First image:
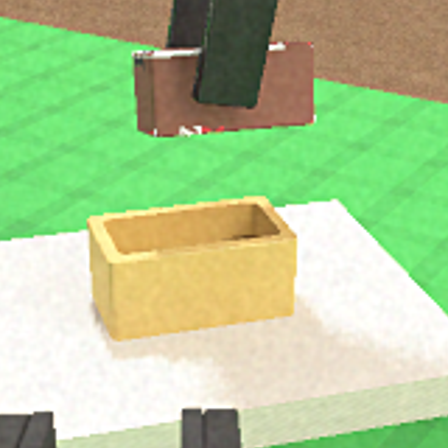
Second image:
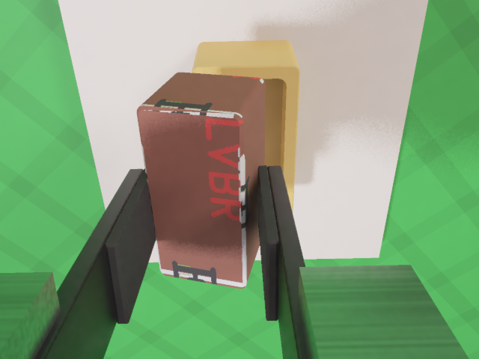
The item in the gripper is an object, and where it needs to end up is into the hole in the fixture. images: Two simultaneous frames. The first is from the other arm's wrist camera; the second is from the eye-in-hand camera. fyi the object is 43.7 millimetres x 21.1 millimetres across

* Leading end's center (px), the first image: [225, 128]
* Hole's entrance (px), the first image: [191, 227]
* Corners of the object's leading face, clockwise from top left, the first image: [139, 131], [287, 119], [313, 124], [156, 138]
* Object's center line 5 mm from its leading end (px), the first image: [224, 108]
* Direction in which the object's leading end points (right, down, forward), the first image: [0.06, 0.93, 0.36]
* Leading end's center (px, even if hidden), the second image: [222, 160]
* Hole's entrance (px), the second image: [246, 150]
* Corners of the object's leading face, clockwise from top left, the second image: [176, 73], [263, 79], [262, 234], [191, 223]
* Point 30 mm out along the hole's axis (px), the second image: [249, 210]
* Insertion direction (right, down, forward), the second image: [-0.01, -0.55, 0.84]
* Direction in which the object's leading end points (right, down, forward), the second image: [0.25, -0.52, 0.82]
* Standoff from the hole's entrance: 24.3 mm
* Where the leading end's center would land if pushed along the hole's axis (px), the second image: [224, 117]
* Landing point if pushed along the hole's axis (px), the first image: [223, 213]
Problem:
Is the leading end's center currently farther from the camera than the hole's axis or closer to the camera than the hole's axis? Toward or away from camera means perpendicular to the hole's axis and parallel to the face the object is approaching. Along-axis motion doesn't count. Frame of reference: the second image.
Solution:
Closer
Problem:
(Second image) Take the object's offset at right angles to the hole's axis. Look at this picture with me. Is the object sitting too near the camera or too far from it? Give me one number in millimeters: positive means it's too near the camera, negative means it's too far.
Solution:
+11.1 mm
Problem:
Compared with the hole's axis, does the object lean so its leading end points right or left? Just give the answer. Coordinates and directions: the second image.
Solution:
Right
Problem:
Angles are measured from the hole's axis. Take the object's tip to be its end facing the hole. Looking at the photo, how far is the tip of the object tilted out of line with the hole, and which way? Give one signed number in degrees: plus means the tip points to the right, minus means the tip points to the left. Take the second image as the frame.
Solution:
15°
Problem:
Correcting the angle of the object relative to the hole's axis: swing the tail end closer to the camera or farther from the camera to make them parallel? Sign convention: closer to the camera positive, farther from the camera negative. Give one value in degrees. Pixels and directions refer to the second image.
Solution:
-1
